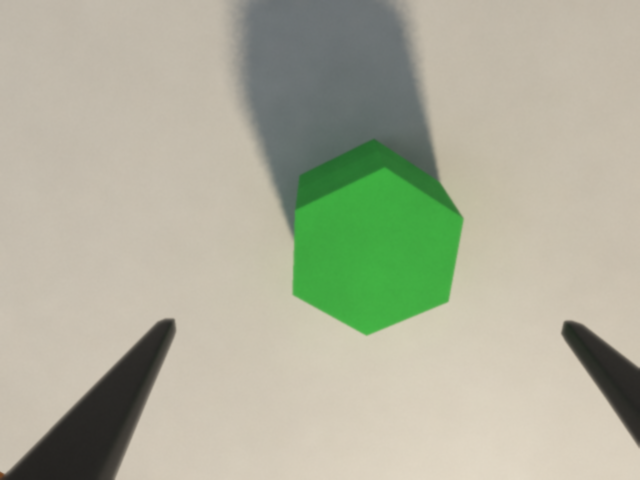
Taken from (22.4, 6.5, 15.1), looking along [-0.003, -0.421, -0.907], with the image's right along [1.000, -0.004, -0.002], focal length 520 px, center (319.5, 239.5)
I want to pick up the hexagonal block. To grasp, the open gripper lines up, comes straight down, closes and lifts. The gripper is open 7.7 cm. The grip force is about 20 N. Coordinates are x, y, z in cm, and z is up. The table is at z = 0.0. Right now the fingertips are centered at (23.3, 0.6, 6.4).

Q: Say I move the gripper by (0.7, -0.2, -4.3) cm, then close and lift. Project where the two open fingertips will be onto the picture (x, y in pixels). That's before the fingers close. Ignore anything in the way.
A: (242, 240) and (522, 242)

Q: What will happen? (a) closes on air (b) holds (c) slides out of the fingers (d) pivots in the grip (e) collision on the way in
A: b

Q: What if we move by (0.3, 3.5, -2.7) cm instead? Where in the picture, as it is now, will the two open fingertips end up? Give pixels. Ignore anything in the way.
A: (200, 120) and (552, 122)

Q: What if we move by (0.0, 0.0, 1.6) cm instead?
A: (151, 380) and (602, 382)

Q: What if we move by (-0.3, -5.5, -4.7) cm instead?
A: (223, 382) and (459, 384)

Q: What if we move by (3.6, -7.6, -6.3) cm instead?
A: (340, 399) and (548, 401)

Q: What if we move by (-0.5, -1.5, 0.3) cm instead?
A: (155, 396) and (530, 398)

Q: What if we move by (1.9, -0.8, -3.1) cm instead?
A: (281, 283) and (579, 285)
